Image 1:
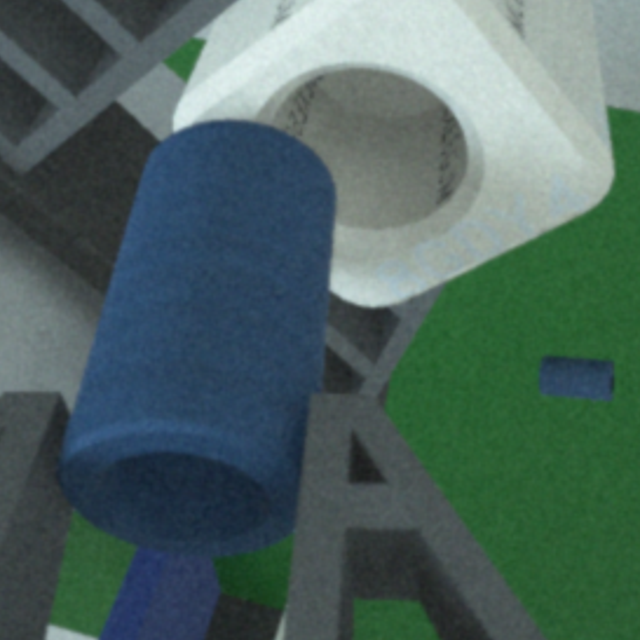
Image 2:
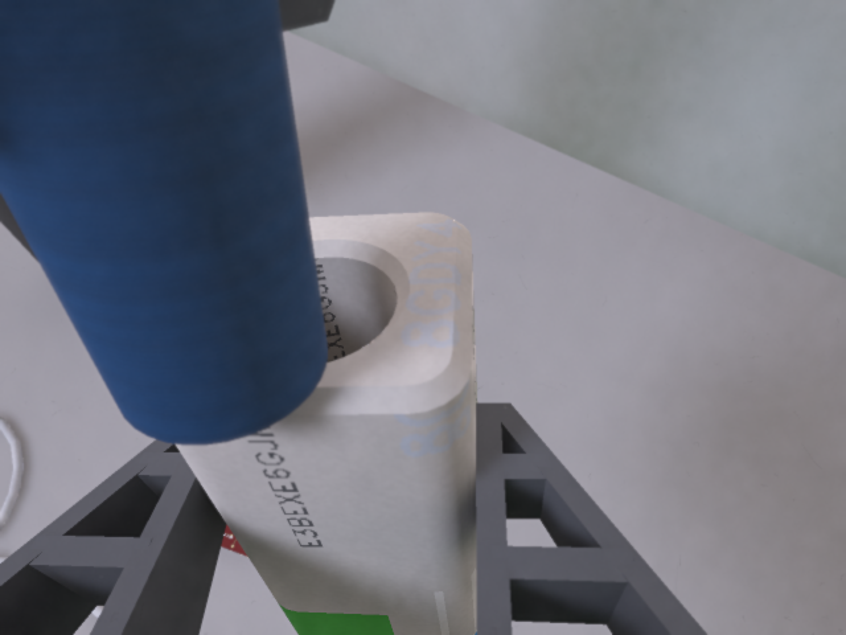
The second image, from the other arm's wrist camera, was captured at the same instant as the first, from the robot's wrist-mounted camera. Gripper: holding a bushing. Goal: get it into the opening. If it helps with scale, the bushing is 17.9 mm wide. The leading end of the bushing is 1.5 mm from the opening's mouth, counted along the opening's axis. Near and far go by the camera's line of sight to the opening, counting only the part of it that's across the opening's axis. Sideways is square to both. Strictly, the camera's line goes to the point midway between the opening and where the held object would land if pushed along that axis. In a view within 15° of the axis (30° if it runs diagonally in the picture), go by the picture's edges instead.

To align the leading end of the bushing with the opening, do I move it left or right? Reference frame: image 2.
right
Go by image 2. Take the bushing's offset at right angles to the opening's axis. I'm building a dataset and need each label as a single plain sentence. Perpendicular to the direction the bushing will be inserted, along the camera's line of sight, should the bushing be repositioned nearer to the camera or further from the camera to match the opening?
It should be repositioned further from the camera.
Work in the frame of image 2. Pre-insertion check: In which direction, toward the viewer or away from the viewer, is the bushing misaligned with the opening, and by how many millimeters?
Toward the viewer, 7.3 mm
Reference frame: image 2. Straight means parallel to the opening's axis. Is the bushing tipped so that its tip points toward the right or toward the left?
Its tip points toward the left.
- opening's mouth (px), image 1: (365, 164)
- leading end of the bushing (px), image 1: (239, 195)
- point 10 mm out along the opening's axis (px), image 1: (351, 238)
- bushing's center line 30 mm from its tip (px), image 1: (185, 489)
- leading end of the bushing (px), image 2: (225, 361)
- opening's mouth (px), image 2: (309, 295)
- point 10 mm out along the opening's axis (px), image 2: (284, 210)
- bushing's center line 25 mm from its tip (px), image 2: (128, 56)
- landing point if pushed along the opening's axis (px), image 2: (231, 373)
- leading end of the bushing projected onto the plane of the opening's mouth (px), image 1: (243, 185)
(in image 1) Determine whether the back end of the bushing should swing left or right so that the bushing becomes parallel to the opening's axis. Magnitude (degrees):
left, 5°
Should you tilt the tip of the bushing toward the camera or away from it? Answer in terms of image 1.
away
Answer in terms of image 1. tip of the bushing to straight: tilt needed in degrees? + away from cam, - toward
+3°
